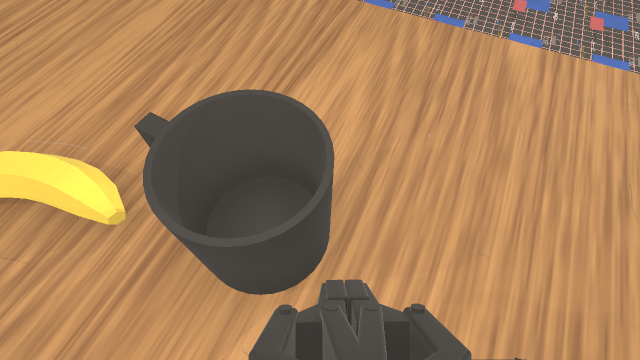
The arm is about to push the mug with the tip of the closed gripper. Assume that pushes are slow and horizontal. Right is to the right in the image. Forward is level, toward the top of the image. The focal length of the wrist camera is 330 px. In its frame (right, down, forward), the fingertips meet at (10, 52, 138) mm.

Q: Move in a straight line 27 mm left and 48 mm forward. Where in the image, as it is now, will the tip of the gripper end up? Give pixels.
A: (285, 202)

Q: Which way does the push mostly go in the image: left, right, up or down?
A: up

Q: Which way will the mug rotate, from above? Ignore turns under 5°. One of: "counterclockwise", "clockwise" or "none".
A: counterclockwise

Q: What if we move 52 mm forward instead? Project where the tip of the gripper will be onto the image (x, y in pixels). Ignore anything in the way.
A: (340, 196)

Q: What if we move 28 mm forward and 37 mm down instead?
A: (338, 265)
